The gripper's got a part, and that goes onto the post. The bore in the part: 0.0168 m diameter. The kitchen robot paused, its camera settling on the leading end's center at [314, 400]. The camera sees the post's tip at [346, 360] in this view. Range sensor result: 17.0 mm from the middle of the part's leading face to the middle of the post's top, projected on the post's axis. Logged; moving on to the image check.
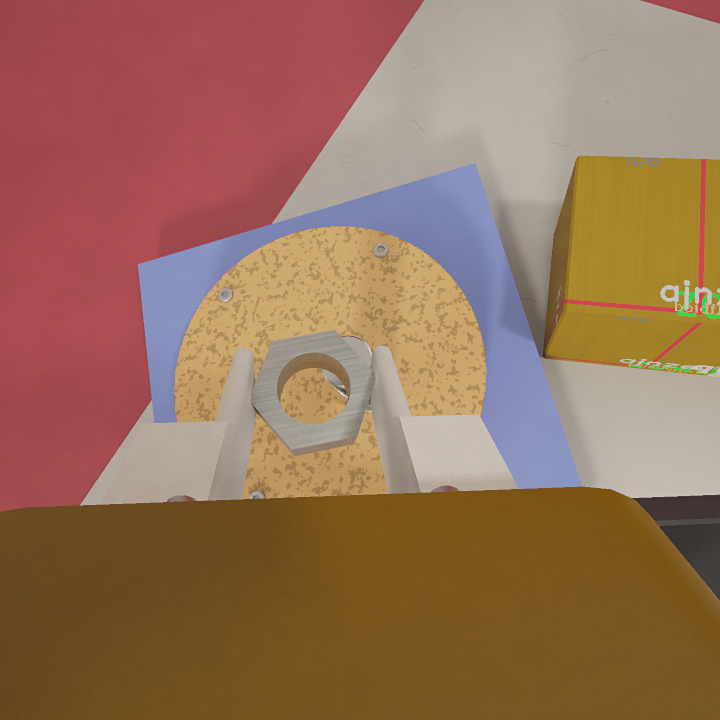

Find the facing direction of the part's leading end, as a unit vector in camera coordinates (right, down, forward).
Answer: [-0.07, 0.28, 0.96]

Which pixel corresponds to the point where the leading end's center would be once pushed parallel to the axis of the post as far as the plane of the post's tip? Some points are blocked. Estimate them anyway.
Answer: [330, 412]

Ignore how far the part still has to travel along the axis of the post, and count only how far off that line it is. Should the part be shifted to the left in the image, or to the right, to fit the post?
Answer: It should be shifted to the right.

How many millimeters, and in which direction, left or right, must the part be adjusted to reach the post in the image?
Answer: 4.5 mm, right

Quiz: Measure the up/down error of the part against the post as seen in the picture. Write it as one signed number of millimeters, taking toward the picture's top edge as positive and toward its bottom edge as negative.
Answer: -14.6 mm

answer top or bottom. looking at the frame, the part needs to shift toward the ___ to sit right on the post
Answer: top

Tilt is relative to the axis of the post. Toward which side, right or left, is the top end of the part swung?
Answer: right
